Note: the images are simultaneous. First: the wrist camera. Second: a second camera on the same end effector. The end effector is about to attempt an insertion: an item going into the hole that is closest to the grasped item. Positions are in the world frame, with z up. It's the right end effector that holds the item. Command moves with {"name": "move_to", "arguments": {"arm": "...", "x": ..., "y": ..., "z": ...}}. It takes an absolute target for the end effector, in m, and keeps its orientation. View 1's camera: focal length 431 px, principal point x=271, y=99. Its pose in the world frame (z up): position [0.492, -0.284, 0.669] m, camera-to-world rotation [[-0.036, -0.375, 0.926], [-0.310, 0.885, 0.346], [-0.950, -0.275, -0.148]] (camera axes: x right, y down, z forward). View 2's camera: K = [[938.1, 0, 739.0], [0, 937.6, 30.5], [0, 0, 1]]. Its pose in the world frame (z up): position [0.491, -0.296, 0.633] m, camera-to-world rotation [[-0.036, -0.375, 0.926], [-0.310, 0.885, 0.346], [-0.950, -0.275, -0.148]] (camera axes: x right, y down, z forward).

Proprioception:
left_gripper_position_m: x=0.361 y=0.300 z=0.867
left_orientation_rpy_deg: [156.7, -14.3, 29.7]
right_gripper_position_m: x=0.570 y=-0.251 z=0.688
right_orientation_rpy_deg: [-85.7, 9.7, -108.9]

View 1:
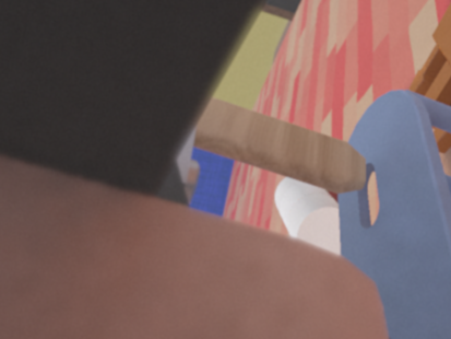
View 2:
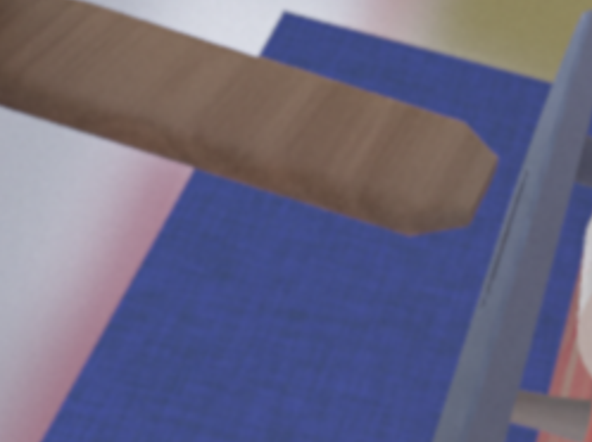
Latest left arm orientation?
[156.7, -14.3, 29.7]

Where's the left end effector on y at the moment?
0.300

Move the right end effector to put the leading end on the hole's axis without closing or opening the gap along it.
{"name": "move_to", "arguments": {"arm": "right", "x": 0.570, "y": -0.247, "z": 0.688}}

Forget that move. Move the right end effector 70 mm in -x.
{"name": "move_to", "arguments": {"arm": "right", "x": 0.500, "y": -0.251, "z": 0.688}}
